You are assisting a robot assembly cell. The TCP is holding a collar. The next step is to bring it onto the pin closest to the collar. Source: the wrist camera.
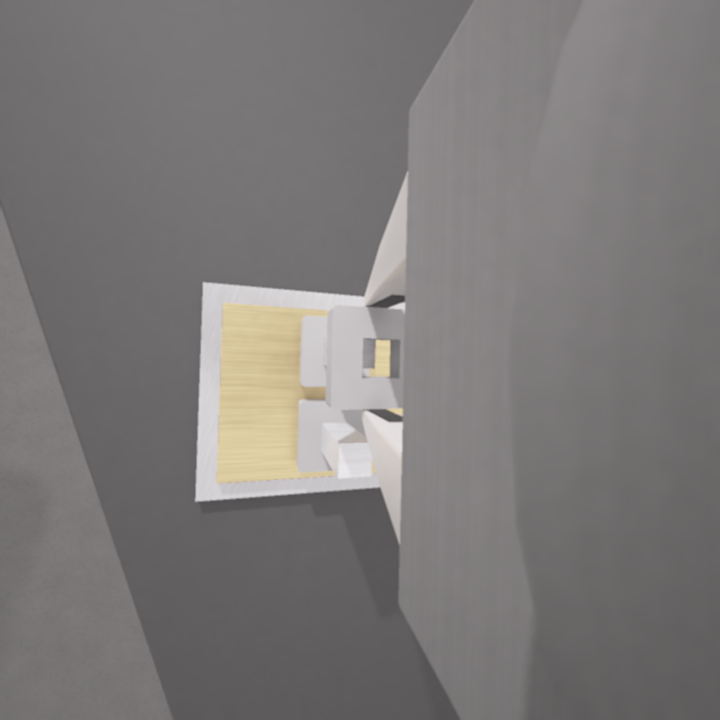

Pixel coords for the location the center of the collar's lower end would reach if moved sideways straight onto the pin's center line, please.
[364, 350]
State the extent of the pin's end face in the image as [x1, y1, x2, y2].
[342, 333, 376, 368]
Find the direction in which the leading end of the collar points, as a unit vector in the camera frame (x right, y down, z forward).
[-0.28, -0.01, 0.96]
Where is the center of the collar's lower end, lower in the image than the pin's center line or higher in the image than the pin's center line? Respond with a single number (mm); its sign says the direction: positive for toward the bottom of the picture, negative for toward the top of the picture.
3.4
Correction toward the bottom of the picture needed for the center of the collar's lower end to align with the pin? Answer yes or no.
No
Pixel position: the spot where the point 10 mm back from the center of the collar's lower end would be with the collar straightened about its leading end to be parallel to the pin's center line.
[379, 358]
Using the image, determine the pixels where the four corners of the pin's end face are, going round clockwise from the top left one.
[343, 333], [376, 334], [375, 368], [342, 367]
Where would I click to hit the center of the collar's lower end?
[372, 358]
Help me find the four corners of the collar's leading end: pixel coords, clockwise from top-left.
[327, 308], [416, 314], [414, 404], [325, 405]
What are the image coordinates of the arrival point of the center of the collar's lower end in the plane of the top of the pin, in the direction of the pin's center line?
[367, 358]
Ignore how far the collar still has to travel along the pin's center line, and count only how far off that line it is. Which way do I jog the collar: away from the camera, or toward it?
toward
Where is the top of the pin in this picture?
[359, 351]
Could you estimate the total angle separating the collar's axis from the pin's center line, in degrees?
0
